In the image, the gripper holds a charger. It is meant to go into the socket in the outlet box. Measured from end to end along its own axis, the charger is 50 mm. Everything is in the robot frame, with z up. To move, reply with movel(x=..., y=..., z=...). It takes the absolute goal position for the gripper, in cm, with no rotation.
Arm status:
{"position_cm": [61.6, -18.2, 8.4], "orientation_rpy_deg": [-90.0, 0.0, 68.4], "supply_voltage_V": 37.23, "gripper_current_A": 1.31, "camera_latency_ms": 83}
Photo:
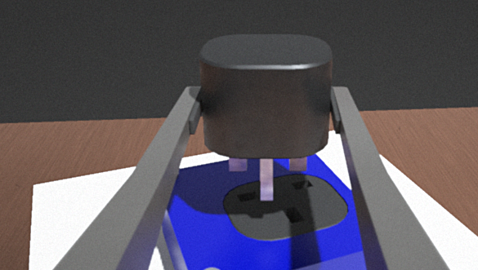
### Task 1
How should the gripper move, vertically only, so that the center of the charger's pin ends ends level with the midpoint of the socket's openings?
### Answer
movel(x=61.6, y=-18.2, z=7.4)

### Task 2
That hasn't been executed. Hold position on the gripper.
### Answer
movel(x=61.6, y=-18.2, z=8.4)
